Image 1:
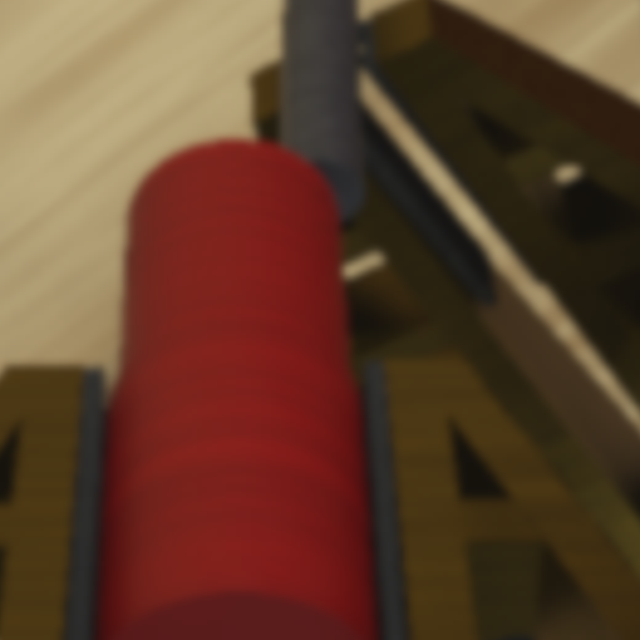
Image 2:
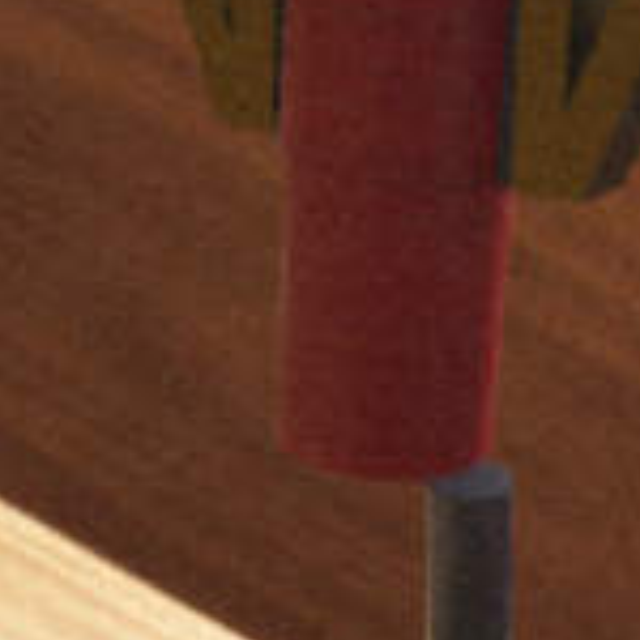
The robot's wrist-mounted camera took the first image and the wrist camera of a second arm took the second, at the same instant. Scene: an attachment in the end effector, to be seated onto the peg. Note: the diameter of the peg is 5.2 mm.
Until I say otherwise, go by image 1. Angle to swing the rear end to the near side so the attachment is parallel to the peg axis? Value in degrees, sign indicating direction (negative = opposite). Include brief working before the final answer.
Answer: If it were straight, the attachment would be seen about 41° from end-on
It's seen about 36° from end-on
Its rear end leans 41 - 36 = 5° to the near side, so its leading end points to the far side
Final answer: -5
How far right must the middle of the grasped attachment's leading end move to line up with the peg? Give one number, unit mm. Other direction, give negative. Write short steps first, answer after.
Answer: Leading end at [232, 223], peg at [322, 193]
Gap along the axis ≈ 1.6 mm
Pushed straight on, it lands at [233, 206]
Its miss has a component of 88.5 px left
Scale that way ≈ 16.41 px/mm
Offset = 88.5 / 16.41 = 5.4 mm
Final answer: +5.4
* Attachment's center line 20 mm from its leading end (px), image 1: [235, 442]
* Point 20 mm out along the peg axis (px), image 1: [323, 431]
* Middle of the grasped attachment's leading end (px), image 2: [382, 441]
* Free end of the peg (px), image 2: [469, 479]
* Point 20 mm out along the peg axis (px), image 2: [469, 158]
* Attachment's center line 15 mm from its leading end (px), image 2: [398, 200]
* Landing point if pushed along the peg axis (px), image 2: [383, 465]
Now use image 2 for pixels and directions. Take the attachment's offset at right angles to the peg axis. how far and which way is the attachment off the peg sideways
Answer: 5.1 mm left
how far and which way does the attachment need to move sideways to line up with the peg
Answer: 5.1 mm right
